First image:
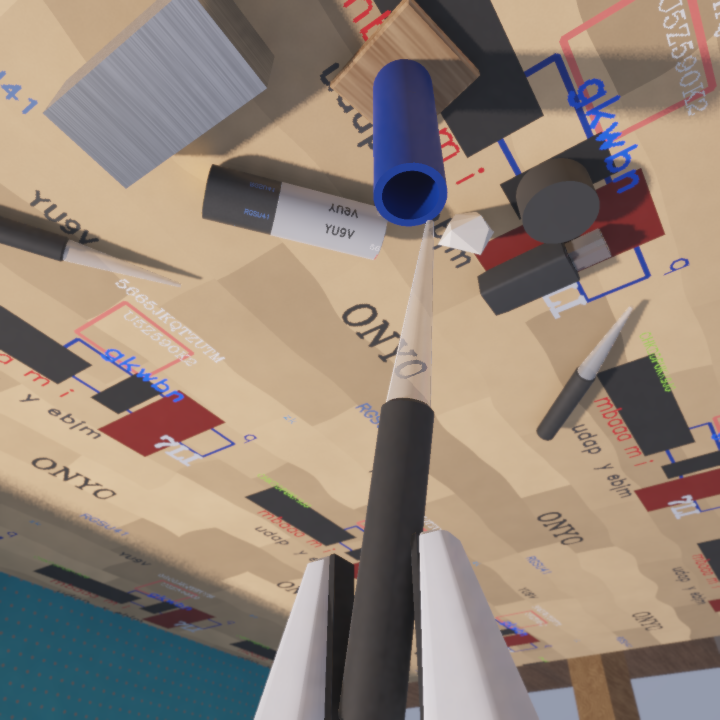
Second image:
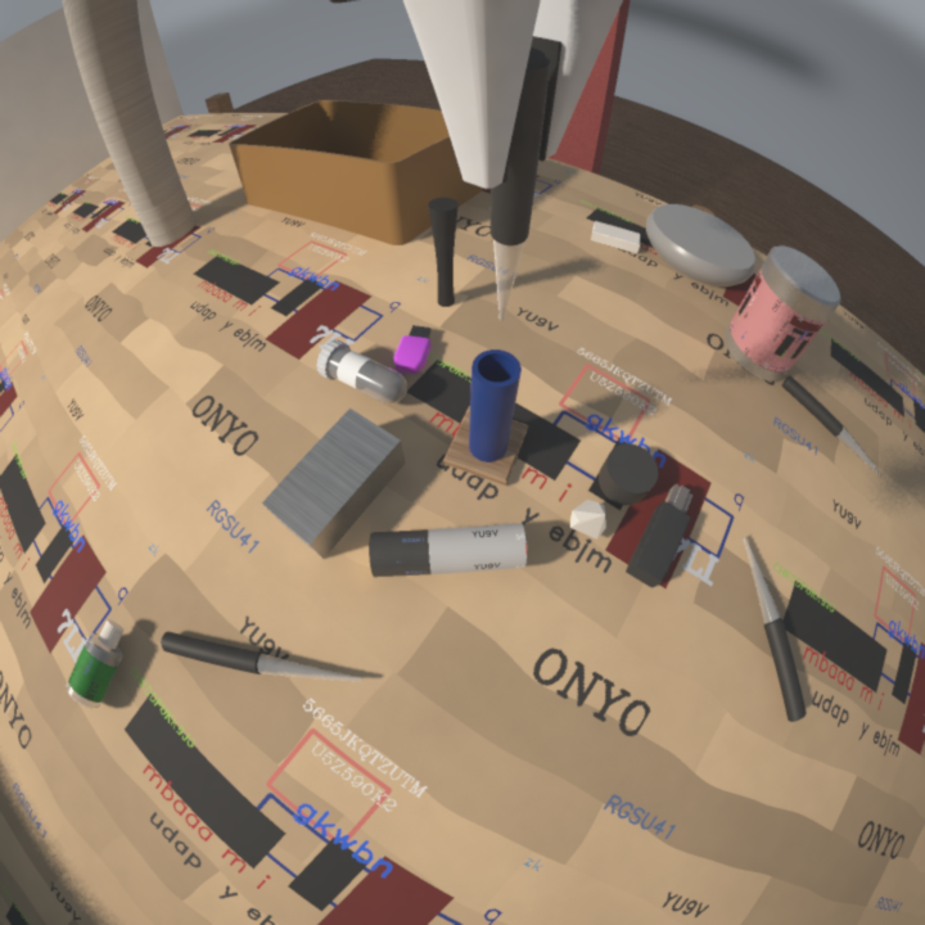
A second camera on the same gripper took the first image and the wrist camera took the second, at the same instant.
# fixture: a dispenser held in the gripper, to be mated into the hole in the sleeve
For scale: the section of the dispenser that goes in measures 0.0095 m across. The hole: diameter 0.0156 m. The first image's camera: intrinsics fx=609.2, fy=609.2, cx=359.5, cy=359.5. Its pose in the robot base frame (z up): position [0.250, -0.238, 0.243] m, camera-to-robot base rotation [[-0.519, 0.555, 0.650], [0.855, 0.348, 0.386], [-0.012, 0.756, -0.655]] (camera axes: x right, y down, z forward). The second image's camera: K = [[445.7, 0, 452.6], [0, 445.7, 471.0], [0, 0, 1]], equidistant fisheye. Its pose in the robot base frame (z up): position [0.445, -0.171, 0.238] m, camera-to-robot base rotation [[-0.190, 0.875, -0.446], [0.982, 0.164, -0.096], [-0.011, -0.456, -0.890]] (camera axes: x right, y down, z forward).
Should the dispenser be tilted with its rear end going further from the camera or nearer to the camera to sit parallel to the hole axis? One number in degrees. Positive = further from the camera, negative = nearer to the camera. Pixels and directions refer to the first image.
-13
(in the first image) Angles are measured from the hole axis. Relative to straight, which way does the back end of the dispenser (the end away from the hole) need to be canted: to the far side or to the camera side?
Camera side
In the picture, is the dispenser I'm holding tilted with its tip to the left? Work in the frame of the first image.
No
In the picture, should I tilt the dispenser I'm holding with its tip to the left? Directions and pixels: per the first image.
Yes
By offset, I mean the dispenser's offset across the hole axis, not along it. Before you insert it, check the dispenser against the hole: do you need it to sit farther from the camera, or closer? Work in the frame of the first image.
Farther
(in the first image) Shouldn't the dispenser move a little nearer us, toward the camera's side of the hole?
No
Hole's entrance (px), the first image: (410, 196)
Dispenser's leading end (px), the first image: (430, 222)
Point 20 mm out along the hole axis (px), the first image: (413, 241)
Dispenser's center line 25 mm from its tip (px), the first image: (419, 309)
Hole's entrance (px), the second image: (496, 367)
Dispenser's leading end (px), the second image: (501, 318)
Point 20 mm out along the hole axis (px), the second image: (500, 333)
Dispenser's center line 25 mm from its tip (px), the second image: (505, 281)
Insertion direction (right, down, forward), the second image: [0.01, 0.46, 0.89]
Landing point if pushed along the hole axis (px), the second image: (498, 354)
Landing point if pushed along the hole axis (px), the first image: (425, 175)
